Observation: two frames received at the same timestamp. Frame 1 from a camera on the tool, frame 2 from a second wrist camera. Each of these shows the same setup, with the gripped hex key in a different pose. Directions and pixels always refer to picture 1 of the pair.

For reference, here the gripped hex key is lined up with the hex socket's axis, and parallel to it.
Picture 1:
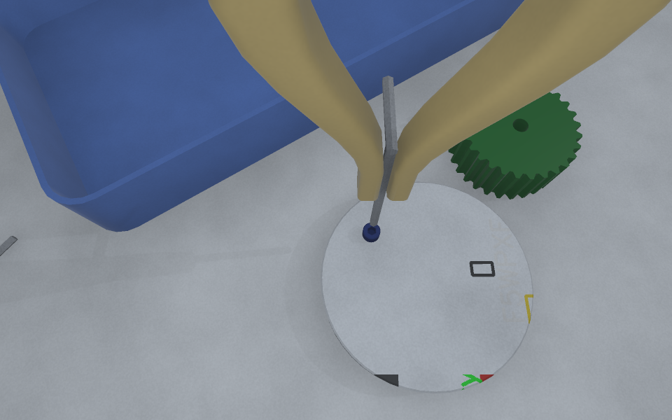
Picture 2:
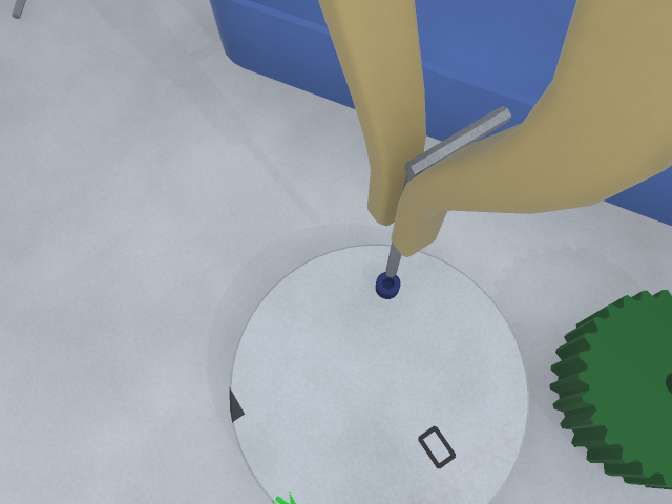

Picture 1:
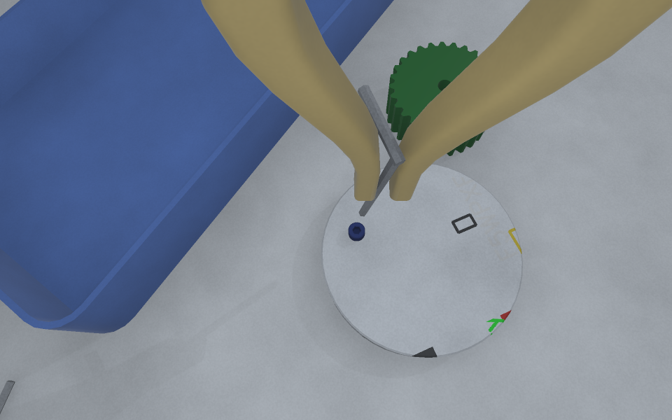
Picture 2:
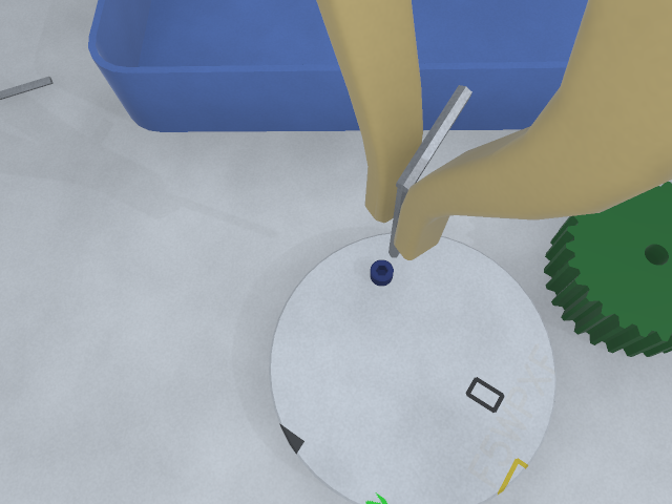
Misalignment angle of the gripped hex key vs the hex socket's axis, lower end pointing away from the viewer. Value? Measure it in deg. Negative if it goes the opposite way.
6
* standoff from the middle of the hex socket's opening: 15.5 mm

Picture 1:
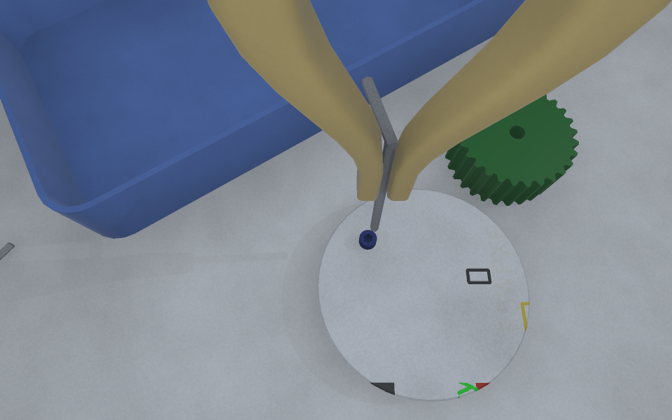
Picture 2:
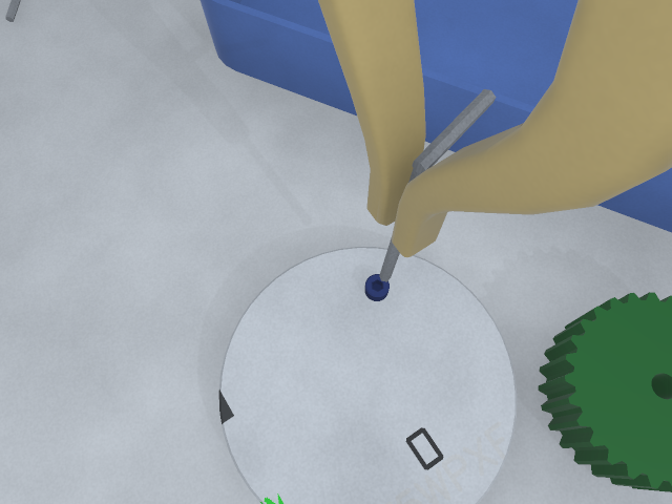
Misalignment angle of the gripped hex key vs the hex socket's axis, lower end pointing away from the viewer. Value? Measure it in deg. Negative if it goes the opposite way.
-4
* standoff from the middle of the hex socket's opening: 10.2 mm

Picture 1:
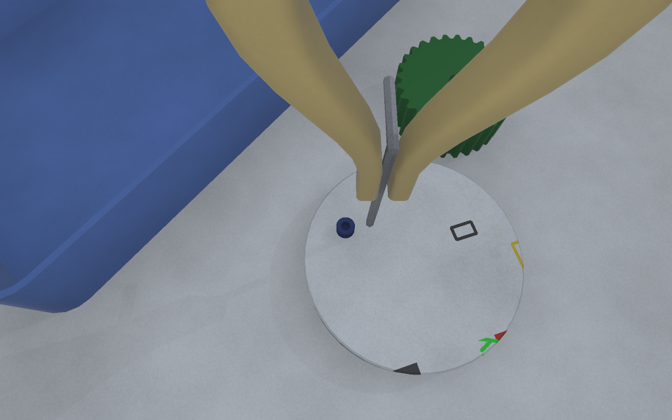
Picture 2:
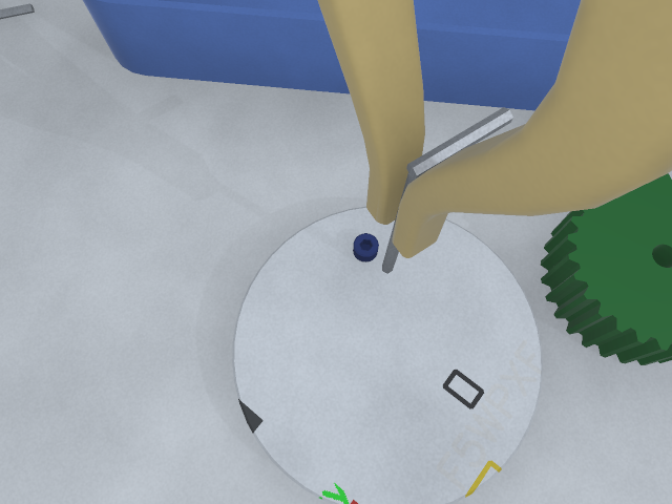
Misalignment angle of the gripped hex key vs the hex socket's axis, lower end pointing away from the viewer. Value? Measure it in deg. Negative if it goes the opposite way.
0
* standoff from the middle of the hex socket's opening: 0.2 mm

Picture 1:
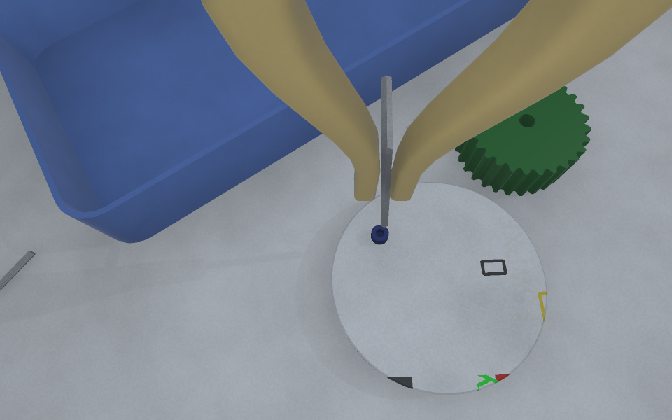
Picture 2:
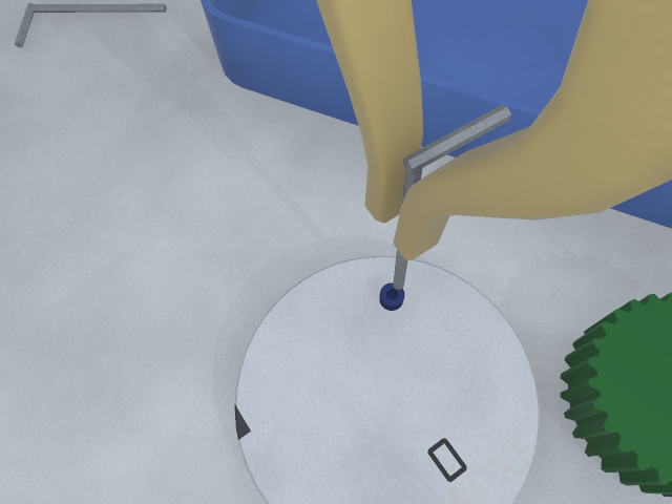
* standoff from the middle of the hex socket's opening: 9.3 mm
